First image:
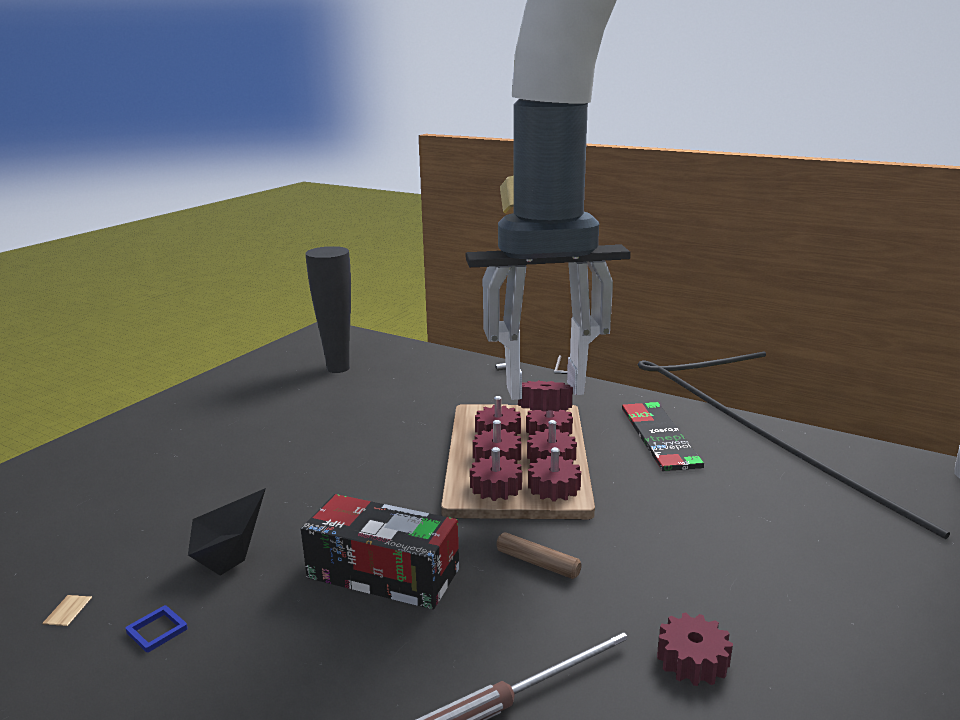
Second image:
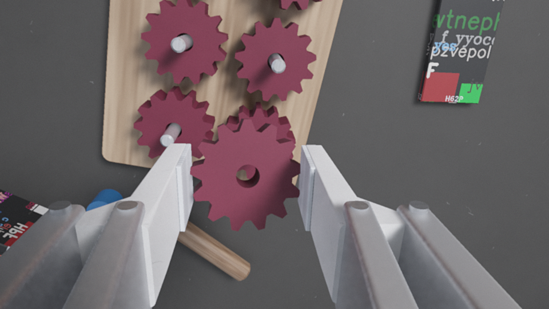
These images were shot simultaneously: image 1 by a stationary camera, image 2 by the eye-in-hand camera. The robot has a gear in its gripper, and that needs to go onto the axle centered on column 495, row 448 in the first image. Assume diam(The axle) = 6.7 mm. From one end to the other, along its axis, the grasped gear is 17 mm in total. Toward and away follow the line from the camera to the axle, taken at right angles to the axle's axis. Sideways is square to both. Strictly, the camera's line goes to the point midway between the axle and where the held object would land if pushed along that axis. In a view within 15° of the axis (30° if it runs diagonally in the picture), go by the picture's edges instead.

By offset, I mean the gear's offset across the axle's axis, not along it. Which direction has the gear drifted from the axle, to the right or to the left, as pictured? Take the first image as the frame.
It has drifted to the right.
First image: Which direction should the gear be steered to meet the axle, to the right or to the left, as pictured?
It should be steered to the left.
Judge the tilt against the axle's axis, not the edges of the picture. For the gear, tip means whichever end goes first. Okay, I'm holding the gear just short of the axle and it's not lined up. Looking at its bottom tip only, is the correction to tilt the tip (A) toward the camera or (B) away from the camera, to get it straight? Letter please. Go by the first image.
B
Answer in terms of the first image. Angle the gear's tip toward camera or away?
away
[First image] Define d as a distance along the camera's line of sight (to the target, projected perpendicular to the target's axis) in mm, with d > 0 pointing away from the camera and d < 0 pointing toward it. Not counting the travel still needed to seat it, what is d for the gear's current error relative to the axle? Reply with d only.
7
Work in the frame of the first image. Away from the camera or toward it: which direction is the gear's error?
Away from the camera.
